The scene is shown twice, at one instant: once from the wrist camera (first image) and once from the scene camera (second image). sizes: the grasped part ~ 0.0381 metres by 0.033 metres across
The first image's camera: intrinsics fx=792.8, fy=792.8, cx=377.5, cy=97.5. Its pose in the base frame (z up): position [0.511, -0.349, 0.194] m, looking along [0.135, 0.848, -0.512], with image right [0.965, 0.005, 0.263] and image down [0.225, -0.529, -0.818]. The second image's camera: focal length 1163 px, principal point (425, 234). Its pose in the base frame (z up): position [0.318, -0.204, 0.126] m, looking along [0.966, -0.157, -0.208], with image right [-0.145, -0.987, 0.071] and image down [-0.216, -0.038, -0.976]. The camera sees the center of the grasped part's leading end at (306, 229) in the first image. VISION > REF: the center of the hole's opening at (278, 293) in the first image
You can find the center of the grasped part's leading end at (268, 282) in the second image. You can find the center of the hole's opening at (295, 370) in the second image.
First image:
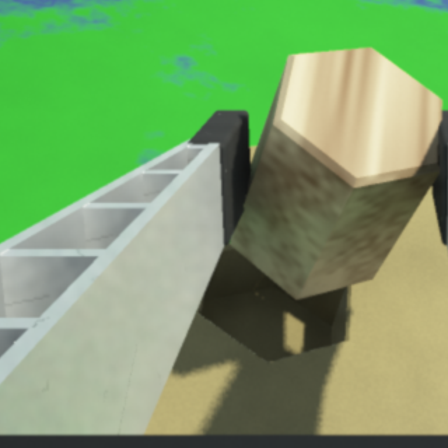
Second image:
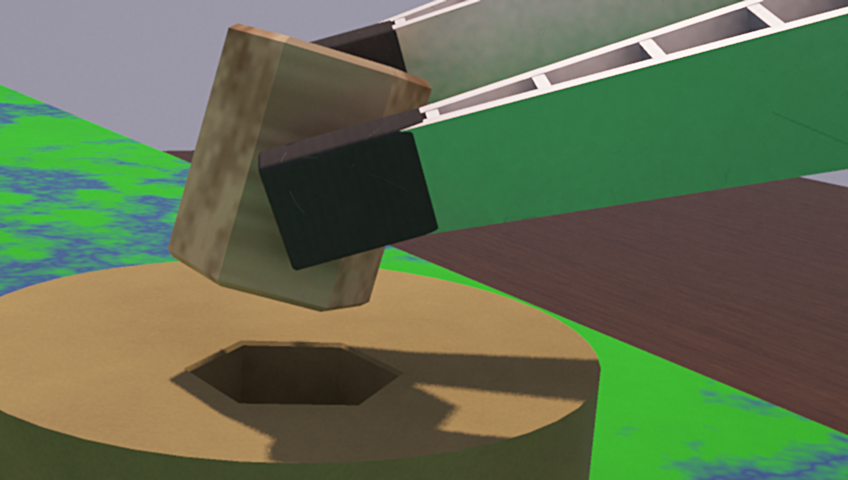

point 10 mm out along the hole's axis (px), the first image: (286, 262)
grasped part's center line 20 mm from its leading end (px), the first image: (330, 179)
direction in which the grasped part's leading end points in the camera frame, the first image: [-0.32, 0.66, 0.68]
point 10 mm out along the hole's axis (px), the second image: (298, 318)
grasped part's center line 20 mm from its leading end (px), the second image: (298, 177)
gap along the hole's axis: 16.0 mm
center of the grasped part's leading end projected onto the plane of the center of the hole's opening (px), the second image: (264, 364)
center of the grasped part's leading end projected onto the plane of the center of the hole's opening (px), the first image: (292, 278)

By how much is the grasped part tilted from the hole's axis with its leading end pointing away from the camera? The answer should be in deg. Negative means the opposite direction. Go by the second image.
-5

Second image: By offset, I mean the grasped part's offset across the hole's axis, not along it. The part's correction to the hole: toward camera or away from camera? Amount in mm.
Toward camera, 2.6 mm.

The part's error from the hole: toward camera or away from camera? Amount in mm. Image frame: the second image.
Away from camera, 2.6 mm.

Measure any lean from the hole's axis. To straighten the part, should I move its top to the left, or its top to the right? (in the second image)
Top to the left

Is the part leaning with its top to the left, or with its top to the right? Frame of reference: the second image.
Top to the right

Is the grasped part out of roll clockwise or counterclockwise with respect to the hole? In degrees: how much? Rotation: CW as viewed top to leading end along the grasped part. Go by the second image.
0 deg
